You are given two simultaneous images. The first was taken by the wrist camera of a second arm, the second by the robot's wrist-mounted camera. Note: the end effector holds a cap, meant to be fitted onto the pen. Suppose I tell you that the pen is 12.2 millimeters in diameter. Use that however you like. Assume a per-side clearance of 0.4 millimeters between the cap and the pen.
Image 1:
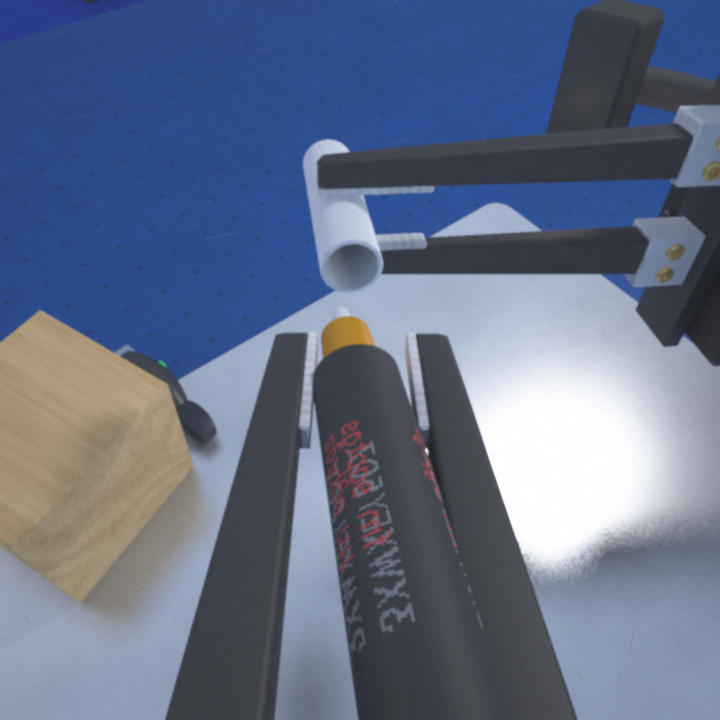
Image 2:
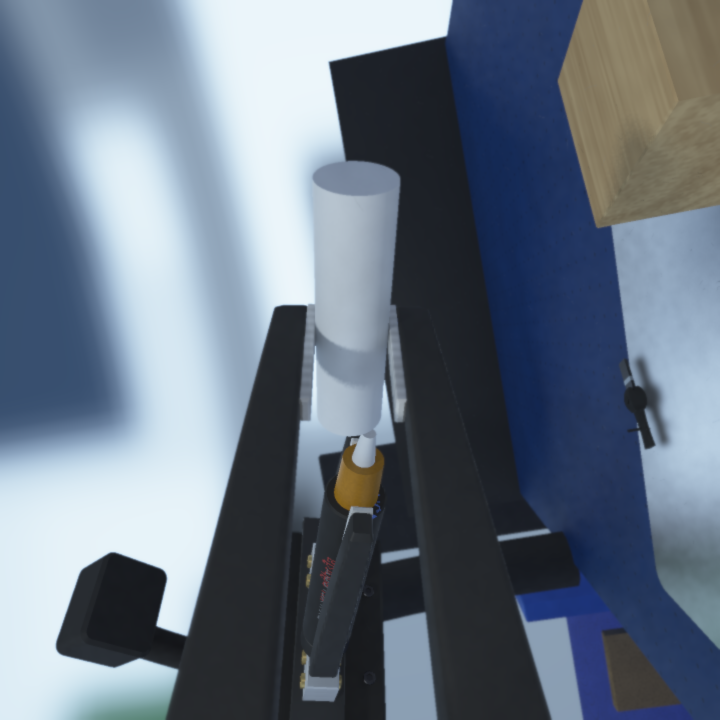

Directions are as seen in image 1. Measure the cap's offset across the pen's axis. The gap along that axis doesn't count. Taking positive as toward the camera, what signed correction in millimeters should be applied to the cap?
-5.3 mm
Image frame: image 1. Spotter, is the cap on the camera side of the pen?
Yes
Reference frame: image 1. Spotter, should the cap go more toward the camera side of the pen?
No
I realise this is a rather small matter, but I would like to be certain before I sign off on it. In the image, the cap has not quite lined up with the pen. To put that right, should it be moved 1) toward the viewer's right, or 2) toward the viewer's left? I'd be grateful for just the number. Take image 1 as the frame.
2
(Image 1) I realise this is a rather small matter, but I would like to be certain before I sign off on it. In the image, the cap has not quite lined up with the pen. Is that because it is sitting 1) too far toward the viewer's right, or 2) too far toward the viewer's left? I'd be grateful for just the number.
1
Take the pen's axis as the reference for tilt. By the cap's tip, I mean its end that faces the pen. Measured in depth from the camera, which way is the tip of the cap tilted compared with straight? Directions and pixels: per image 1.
Away from the camera
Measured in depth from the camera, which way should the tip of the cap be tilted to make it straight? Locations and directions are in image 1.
Toward the camera
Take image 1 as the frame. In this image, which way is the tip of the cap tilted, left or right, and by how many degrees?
Left, 2 degrees
